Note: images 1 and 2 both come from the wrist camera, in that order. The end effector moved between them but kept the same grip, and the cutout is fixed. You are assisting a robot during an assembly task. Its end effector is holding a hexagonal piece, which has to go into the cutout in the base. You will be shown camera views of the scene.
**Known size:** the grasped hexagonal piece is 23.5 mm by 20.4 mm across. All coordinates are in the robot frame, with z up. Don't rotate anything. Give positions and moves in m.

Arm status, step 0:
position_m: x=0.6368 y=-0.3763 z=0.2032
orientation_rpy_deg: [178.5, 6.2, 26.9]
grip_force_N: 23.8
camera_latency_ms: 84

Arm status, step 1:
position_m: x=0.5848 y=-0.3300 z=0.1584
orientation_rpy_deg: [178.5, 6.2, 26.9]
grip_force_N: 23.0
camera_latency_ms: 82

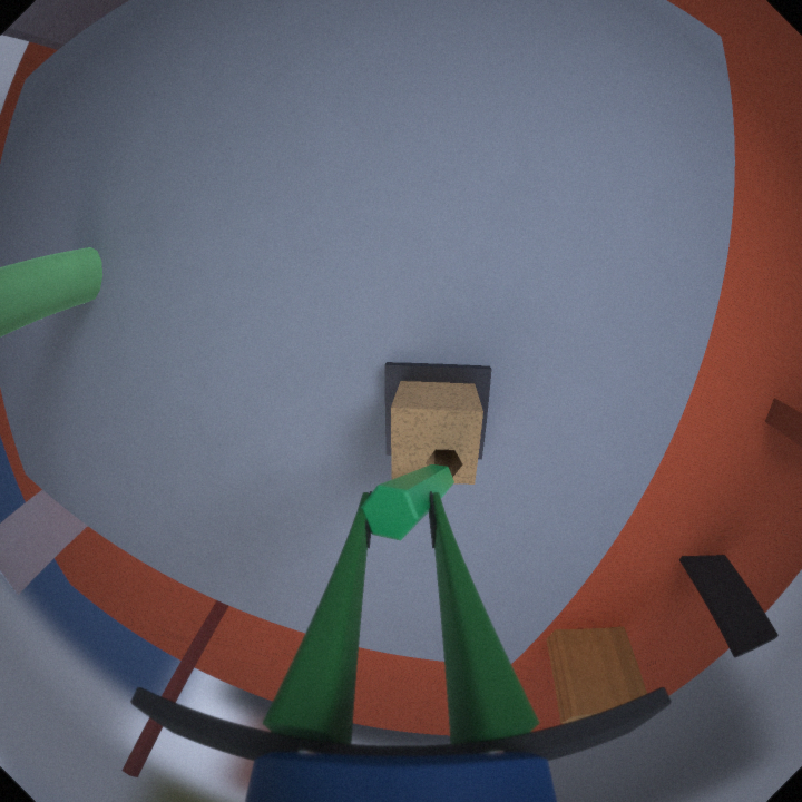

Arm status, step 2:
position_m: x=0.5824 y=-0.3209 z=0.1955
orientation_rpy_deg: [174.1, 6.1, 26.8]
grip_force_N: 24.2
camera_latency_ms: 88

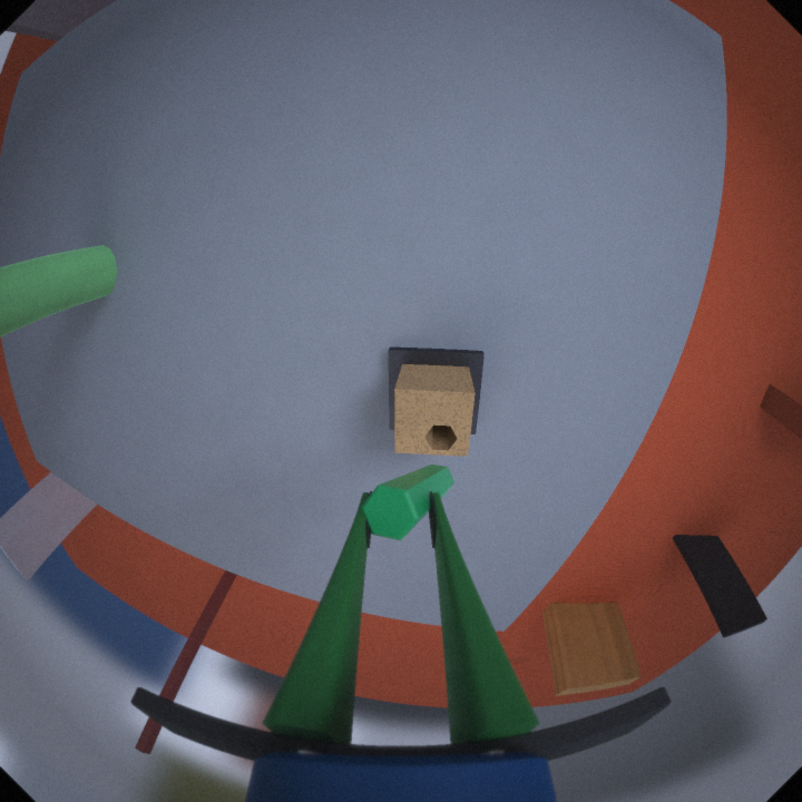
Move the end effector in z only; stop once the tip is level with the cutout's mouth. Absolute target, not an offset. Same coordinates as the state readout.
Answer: x=0.5824 y=-0.3209 z=0.1425
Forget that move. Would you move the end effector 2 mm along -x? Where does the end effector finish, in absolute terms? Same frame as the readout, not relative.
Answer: x=0.5804 y=-0.3209 z=0.1955
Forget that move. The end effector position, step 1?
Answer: x=0.5848 y=-0.3300 z=0.1584
